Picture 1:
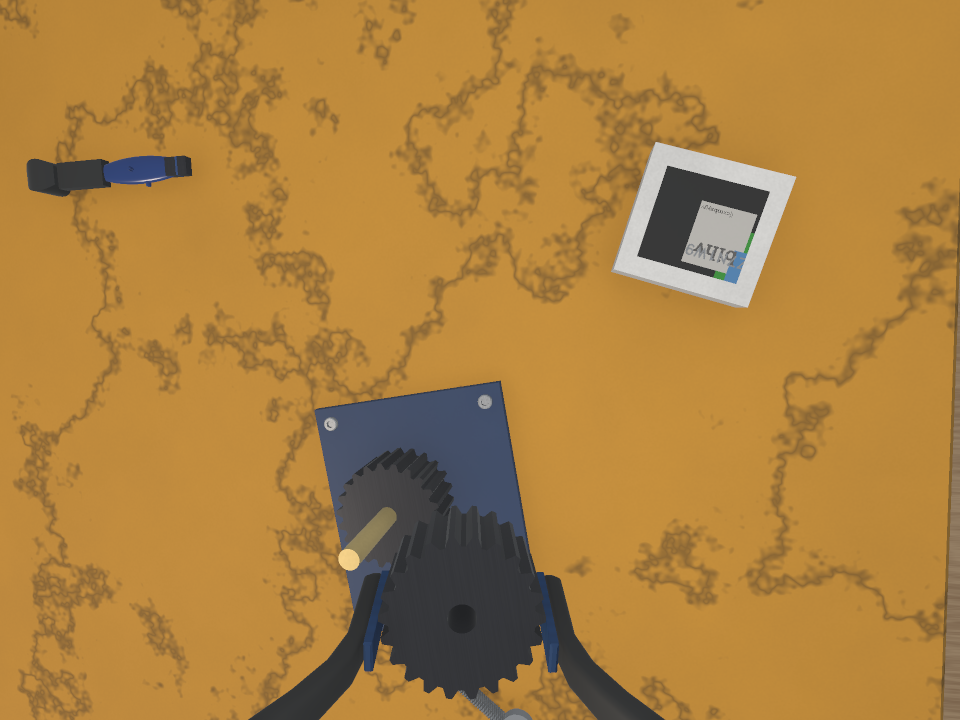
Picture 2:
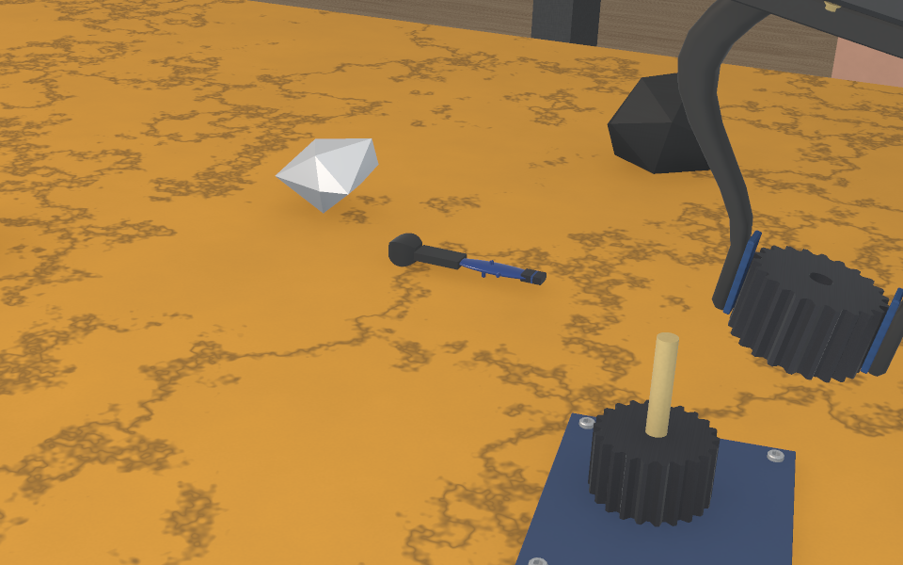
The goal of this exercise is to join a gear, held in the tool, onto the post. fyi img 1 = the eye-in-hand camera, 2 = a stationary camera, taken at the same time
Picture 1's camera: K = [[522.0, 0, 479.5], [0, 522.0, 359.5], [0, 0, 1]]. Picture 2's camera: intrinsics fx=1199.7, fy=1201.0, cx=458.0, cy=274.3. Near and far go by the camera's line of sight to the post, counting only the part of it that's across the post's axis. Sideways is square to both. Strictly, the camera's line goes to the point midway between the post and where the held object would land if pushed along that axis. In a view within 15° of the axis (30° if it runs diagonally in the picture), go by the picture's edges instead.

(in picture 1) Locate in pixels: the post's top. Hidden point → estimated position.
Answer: (348,559)

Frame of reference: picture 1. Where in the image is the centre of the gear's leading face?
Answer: (463,575)

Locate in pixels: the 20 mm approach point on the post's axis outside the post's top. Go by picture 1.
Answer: (308,604)

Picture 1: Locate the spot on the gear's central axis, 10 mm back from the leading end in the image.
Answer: (462,597)

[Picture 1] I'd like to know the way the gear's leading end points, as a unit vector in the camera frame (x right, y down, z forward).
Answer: [-0.02, -0.06, 1.00]

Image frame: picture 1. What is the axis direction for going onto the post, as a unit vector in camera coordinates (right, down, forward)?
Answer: [0.17, -0.10, 0.98]

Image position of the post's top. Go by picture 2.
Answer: (668,337)

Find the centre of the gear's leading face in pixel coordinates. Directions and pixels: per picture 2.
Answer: (793,344)

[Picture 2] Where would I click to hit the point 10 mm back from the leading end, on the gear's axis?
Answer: (808,308)

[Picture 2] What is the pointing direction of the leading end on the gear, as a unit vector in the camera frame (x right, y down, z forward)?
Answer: [-0.23, 0.87, 0.44]

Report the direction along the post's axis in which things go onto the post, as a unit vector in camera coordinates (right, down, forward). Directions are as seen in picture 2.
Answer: [-0.04, 0.91, 0.41]

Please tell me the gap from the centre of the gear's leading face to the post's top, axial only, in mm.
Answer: 5

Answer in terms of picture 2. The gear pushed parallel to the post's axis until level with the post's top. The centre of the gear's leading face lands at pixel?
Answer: (790,363)

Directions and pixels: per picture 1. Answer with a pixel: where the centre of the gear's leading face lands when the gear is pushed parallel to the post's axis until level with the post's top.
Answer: (467,564)

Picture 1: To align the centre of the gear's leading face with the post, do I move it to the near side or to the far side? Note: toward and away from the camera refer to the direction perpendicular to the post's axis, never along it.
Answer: Far side

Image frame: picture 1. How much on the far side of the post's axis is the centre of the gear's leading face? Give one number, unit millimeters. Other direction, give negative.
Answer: -17

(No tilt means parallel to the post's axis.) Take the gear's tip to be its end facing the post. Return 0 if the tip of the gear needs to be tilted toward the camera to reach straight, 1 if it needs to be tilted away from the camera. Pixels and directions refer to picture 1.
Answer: 0

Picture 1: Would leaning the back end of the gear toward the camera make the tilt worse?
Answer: Yes

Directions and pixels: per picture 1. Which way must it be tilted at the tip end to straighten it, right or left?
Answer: right
